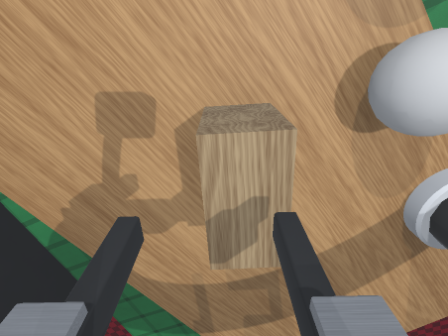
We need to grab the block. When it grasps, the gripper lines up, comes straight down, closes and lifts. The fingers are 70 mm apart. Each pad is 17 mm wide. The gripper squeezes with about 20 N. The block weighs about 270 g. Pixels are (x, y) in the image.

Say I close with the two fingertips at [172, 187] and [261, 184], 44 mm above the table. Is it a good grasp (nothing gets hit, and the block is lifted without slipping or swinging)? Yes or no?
No
